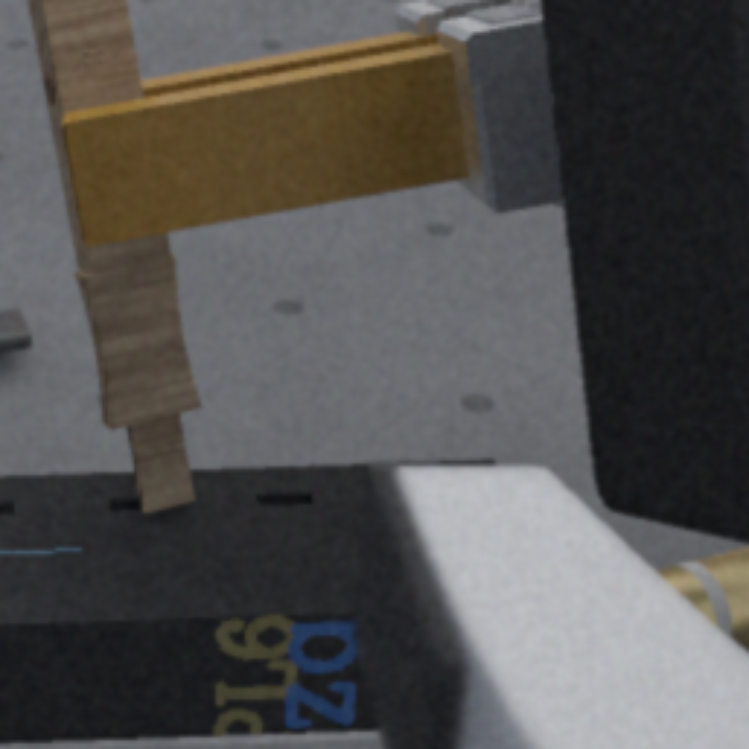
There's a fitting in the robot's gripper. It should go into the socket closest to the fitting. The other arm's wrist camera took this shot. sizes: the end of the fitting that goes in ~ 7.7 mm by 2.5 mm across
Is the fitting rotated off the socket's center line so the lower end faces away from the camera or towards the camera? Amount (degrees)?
18° towards
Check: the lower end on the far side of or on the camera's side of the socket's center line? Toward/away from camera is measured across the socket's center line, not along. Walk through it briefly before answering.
Lower end at (168, 504), socket at (136, 503)
Gap along the axis ≈ 0.8 mm
Pushed straight in, it lands at (168, 509)
Its miss has a component of 5.9 px towards the camera
Scale that way ≈ 4.08 px/mm
Offset = 5.9 / 4.08 = 1.4 mm
=> camera's side
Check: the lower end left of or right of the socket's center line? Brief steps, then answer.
Lower end at (168, 504), socket at (136, 503)
Gap along the axis ≈ 0.8 mm
Pushed straight in, it lands at (168, 509)
Its miss has a component of 31.6 px right
Scale that way ≈ 6.74 px/mm
Offset = 31.6 / 6.74 = 4.7 mm
=> right
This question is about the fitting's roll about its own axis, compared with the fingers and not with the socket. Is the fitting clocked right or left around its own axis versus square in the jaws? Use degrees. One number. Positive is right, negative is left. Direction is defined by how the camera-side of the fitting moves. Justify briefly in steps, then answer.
Across its lower end, its midline runs from (143, 511) to (193, 498)
Square in the fingers, that would run from (142, 509) to (194, 500)
So it's rolled about 14° right
=> 14
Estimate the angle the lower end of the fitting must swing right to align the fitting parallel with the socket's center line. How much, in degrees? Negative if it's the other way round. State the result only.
-10
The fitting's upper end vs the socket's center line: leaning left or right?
left
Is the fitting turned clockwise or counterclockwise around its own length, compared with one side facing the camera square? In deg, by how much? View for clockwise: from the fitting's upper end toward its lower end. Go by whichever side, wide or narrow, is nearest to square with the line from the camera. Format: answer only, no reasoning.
13° counterclockwise
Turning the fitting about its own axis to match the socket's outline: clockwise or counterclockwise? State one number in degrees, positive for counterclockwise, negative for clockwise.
-14
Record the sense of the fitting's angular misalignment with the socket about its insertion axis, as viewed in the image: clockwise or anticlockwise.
anticlockwise
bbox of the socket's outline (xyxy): [109, 496, 164, 509]
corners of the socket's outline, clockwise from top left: (109, 498), (163, 496), (164, 507), (110, 509)
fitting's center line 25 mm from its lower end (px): (139, 343)
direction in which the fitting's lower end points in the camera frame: [0.18, 0.95, 0.24]
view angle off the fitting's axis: 71°
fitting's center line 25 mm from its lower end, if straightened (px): (168, 362)
